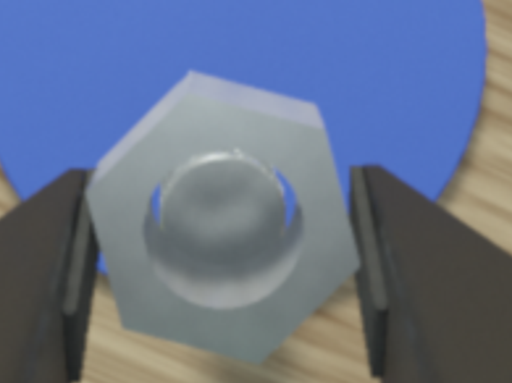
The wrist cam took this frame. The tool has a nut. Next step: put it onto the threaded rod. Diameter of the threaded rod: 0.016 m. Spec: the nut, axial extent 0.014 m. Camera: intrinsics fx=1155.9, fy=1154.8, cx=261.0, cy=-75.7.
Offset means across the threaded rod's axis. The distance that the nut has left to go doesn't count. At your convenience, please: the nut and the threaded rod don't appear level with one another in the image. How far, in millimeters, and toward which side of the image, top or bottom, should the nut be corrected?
Toward the bottom, 4 mm
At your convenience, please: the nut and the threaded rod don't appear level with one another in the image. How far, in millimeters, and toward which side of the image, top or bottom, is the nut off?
Toward the top, 4 mm
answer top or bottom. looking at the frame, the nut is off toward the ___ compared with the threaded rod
top
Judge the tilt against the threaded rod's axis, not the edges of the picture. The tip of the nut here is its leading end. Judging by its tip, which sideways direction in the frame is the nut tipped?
Right
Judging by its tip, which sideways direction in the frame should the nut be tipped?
Left
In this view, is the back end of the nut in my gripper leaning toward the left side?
Yes
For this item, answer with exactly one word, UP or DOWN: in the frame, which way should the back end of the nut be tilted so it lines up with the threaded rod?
UP
